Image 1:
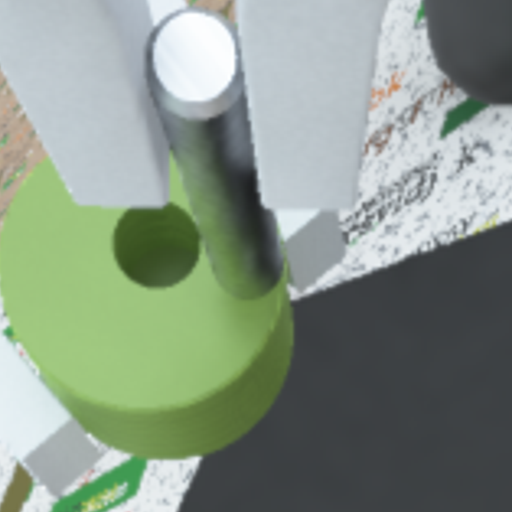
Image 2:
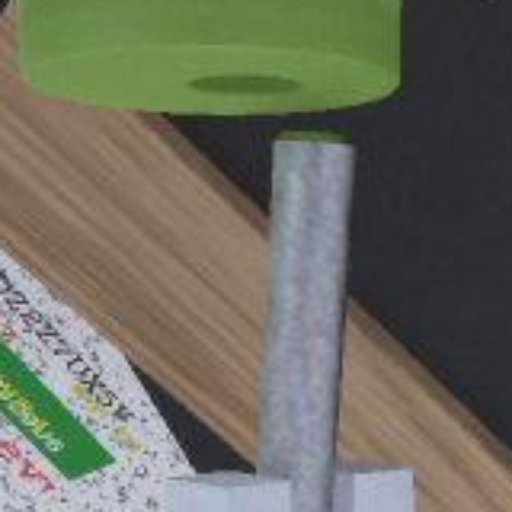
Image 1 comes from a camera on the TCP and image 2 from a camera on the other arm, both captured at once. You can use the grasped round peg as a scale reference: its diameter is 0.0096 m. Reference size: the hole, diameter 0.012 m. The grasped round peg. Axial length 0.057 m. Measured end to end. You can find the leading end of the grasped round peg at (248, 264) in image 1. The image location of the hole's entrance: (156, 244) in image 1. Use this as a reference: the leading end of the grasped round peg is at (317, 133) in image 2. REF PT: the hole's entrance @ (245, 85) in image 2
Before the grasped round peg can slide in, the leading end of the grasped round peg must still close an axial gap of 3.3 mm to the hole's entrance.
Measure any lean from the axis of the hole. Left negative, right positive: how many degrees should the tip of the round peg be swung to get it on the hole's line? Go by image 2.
-4°
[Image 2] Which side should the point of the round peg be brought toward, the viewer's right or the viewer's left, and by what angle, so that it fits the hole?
The viewer's left, 4°
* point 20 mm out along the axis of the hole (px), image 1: (131, 167)
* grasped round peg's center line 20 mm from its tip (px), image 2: (305, 313)
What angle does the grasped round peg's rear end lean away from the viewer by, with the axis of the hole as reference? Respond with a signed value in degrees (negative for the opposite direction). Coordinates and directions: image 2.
5
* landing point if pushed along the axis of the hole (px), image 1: (250, 275)
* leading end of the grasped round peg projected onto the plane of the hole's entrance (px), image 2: (317, 102)
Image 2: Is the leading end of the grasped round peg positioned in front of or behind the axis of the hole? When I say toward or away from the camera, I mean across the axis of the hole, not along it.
behind
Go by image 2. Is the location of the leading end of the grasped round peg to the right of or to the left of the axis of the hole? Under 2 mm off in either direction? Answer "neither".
right
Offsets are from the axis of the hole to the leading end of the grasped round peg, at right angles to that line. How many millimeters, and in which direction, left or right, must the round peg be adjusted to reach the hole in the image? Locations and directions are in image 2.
7.7 mm, left
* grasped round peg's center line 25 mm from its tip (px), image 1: (229, 192)
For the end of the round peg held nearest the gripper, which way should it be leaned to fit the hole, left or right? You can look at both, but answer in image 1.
right
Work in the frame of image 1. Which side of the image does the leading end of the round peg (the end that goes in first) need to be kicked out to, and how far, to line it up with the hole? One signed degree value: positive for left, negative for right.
2°
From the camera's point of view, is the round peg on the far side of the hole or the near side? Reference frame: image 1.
The near side
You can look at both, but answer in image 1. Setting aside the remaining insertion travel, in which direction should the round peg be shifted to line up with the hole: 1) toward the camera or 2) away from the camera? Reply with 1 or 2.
2
